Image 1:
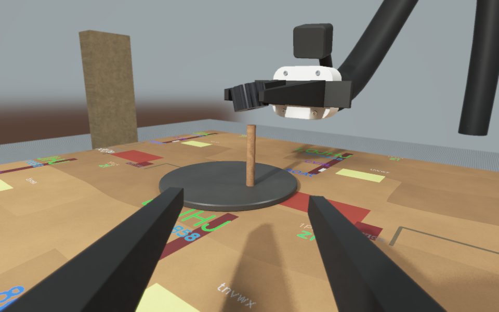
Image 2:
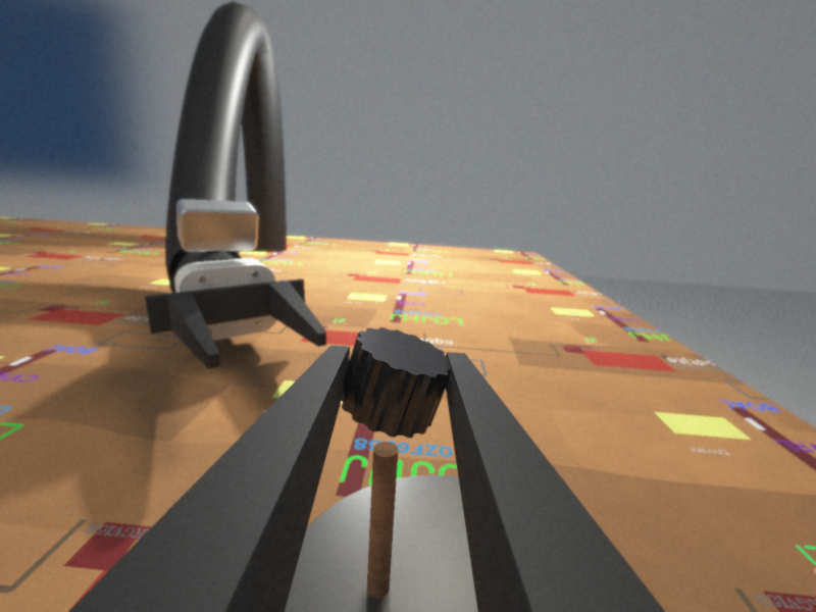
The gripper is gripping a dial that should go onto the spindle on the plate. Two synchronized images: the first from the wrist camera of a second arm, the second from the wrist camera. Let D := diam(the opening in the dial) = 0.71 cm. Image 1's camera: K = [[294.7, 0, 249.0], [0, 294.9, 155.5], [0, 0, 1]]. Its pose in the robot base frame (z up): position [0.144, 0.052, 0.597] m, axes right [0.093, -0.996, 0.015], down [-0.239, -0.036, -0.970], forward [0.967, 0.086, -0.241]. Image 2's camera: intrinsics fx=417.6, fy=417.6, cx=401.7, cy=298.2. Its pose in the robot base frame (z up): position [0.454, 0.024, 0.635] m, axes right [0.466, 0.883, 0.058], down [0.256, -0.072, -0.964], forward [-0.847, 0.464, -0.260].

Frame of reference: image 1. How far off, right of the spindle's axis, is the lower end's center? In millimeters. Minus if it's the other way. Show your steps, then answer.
Lower end at (251, 108), spindle at (251, 125)
Gap along the axis ≈ 12.4 mm
Pushed straight on, it lands at (251, 125)
Its miss has a component of 0.1 px right
Scale that way ≈ 1.32 px/mm
Offset = 0.1 / 1.32 = 0.1 mm
Answer: 0.1
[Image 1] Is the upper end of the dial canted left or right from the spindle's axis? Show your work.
Lower end at (251, 108)
10 mm back along its center line: (249, 95)
If it were straight, that would be at (252, 95)
The difference has a component of 2.7 px left
At about 1.35 px/mm, that's 2.7 / 1.35 = 2.0 mm
Its upper end leans asin(2.0 / 10) = 12° that way, so its lower end points right
Answer: Left
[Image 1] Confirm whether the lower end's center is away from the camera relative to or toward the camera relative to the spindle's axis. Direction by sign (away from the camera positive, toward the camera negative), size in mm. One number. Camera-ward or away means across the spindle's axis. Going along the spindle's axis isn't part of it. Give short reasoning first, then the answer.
Image 1: lower end at (251, 108), spindle at (251, 125)
Image 2: lower end at (385, 406), spindle at (385, 449)
Let g be the gap along the axis, d the offset away from image 1's camera, and s the offset to the right in image 1
s ≈ 0.1 mm
In image 1 it looks 12.1 mm out along the axis: 0.99 g + 0.14 d = 12.1
In image 2 it looks 10.7 mm out along the axis: 0.82 g - 0.48 d - 0.31 s = 10.7
Solving: g = 12.4 mm, d = -1.2 mm
Answer: -1.2
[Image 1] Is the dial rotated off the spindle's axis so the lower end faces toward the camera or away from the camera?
Toward
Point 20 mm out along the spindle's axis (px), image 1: (251, 98)
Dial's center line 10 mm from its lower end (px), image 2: (397, 374)
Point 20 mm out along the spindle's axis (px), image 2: (389, 382)
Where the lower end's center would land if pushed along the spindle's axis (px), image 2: (383, 447)
